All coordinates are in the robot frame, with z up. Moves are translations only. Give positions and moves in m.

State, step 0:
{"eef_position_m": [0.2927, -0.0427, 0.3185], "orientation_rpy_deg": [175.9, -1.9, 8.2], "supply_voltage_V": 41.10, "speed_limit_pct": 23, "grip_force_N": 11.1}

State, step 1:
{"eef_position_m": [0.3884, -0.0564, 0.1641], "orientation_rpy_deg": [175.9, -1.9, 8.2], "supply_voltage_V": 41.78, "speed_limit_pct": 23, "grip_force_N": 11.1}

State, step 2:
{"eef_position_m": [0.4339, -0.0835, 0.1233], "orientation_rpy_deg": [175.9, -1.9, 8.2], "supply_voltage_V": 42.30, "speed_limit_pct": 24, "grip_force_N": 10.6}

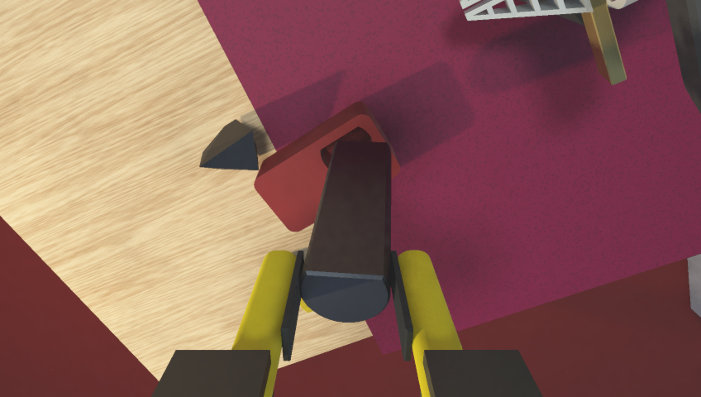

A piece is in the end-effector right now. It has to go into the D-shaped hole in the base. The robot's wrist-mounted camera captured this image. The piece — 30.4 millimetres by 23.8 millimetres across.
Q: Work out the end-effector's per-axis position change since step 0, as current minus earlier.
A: [0.1412, -0.0408, -0.1952]

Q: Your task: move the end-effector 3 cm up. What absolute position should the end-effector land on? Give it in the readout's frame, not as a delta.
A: [0.4339, -0.0835, 0.1533]
